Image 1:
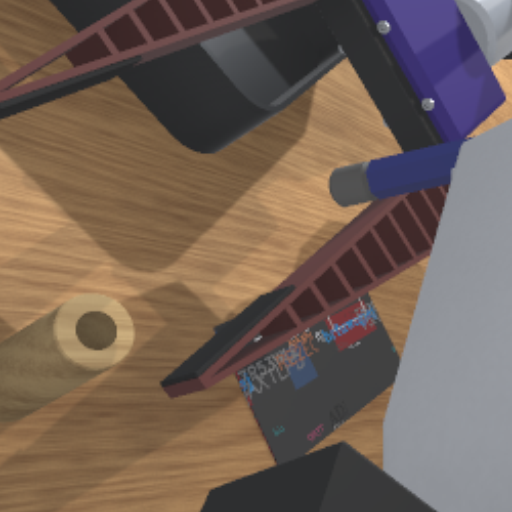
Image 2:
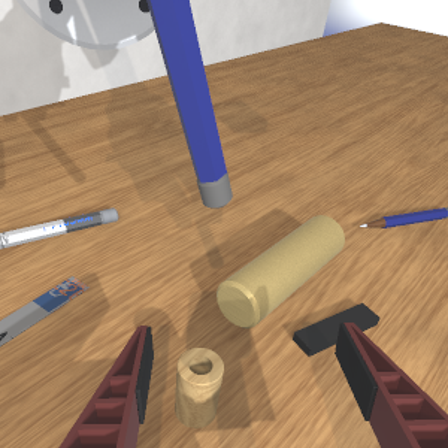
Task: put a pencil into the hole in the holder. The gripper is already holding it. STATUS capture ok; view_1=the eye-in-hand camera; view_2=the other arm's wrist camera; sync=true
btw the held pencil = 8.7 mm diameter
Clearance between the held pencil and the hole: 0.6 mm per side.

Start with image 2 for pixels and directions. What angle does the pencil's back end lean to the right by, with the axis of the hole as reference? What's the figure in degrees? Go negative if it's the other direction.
-17.3
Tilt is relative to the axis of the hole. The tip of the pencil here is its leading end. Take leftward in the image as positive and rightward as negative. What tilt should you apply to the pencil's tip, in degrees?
17.3°
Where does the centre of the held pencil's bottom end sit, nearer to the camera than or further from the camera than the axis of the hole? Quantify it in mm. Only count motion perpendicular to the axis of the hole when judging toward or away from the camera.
0.3 mm nearer
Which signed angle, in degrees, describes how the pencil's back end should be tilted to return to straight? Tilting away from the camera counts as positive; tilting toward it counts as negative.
+5.8°
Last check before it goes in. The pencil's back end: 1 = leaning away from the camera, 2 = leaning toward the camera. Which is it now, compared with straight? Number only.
2
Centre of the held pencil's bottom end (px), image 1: (336, 188)
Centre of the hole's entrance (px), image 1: (96, 330)
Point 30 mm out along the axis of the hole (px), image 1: (185, 277)
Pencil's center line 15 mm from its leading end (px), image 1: (402, 173)
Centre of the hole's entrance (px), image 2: (200, 365)
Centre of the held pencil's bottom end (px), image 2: (218, 201)
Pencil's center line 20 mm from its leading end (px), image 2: (201, 134)
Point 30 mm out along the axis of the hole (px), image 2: (206, 313)
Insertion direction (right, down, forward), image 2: [-0.06, 0.72, 0.69]
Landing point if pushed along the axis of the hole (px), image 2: (199, 365)
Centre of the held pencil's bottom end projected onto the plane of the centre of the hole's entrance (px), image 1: (98, 330)
